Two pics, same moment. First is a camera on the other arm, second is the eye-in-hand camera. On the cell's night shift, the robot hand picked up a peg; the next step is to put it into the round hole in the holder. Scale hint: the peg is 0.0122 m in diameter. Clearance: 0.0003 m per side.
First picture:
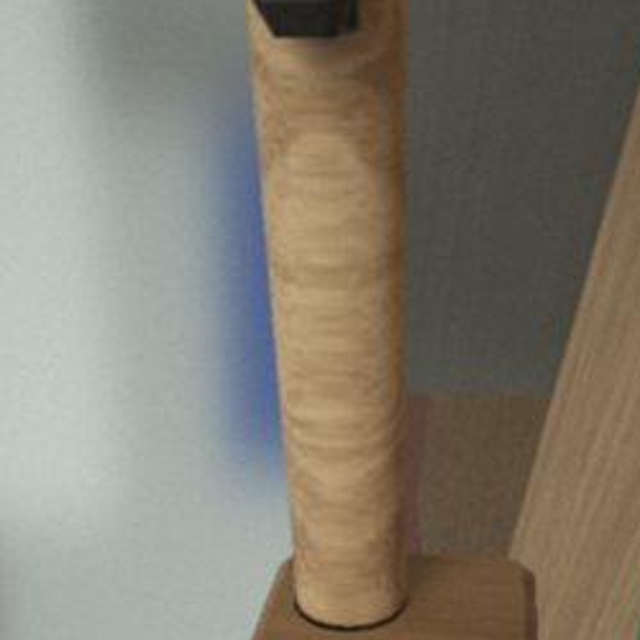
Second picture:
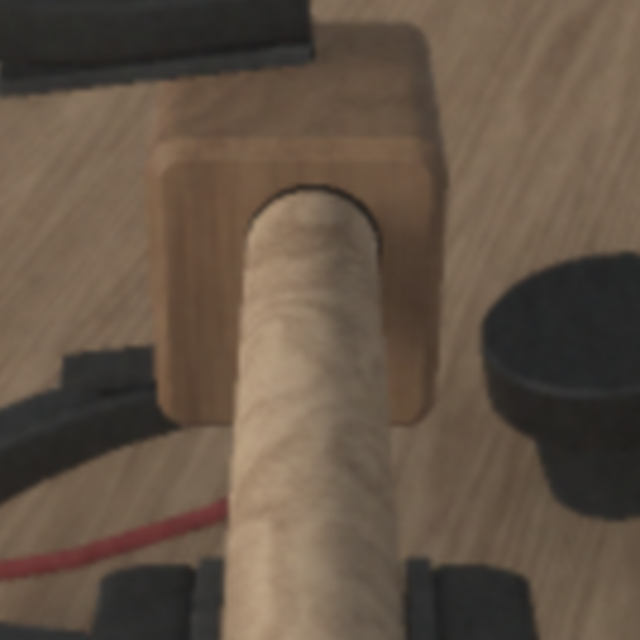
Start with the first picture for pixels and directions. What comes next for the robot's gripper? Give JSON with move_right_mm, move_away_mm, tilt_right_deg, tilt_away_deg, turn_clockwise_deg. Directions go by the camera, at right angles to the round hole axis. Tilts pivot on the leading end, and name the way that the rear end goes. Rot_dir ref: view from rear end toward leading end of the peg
{"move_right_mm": 0.0, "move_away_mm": 0.2, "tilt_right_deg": 0, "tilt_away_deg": 0, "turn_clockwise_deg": 0}
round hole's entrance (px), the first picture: [351, 599]
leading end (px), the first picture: [351, 595]
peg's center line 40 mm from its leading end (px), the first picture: [334, 192]
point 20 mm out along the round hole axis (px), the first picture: [343, 429]
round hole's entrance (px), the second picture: [313, 247]
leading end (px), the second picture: [311, 251]
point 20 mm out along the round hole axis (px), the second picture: [313, 353]
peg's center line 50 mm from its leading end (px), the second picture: [313, 574]
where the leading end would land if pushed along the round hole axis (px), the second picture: [311, 247]
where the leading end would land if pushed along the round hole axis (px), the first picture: [351, 600]
